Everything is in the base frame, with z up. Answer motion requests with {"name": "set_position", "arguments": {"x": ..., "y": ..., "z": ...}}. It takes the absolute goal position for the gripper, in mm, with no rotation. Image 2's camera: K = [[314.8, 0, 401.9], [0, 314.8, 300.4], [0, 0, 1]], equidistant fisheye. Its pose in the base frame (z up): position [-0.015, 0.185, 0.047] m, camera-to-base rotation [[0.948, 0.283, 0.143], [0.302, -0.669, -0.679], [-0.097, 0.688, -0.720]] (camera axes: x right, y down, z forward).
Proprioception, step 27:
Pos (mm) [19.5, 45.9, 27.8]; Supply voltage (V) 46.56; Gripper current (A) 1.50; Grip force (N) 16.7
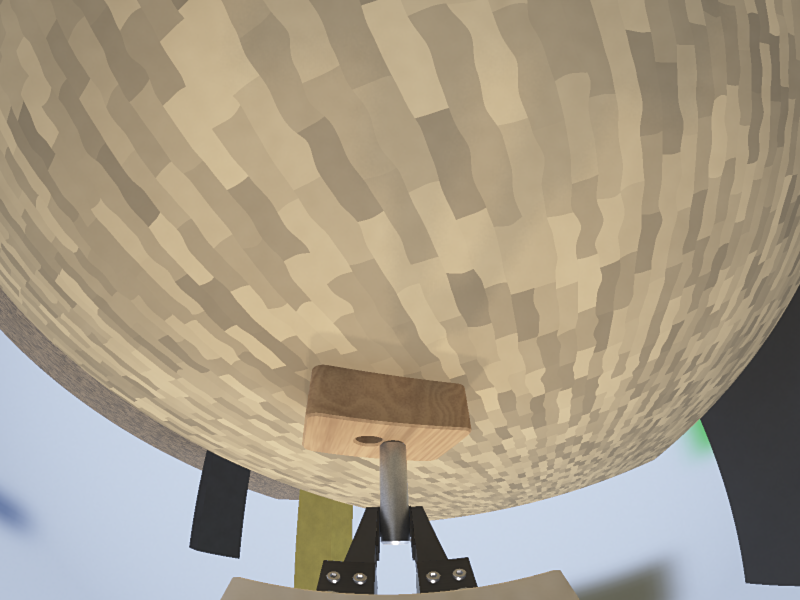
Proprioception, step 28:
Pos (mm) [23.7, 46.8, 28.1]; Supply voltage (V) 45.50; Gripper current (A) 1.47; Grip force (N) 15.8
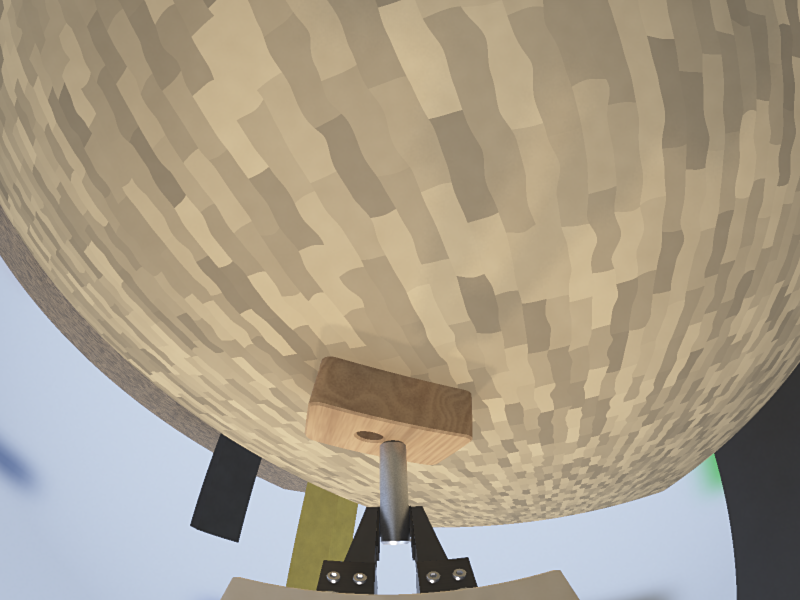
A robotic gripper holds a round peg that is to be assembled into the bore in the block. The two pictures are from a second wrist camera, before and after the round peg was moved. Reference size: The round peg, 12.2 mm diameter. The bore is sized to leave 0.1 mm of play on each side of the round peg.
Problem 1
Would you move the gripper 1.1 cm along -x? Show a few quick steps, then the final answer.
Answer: Now at [23.7, 46.8, 28.1]
Move by [-11.0, 0.0, 0.0]
x: 23.7 - 11.0 = 12.7
y: 46.8 + 0.0 = 46.8
z: 28.1 + 0.0 = 28.1
Answer: {"name": "set_position", "arguments": {"x": 12.7, "y": 46.8, "z": 28.1}}

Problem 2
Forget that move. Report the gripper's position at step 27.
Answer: [19.5, 45.9, 27.8]
